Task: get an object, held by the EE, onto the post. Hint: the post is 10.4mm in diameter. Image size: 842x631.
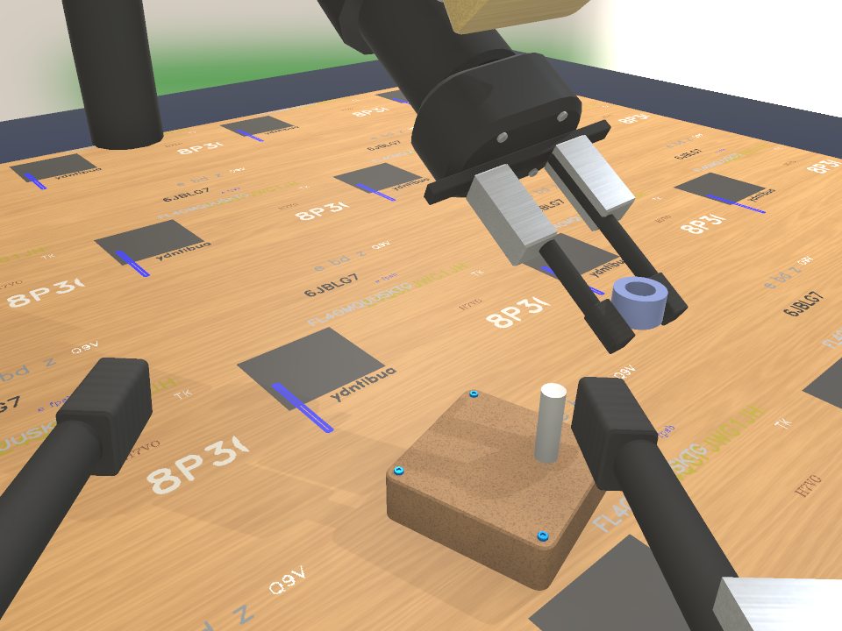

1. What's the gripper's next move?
Move the object 28 mm left and 34 mm closer to the camera. Then guide it straight on.
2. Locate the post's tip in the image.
(553, 390)
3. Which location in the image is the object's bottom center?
(635, 316)
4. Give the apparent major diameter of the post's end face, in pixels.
26
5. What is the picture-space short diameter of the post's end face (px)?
15
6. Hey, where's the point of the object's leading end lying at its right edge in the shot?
(662, 320)
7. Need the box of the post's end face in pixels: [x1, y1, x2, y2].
[541, 383, 566, 398]
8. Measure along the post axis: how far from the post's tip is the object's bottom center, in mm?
21 mm
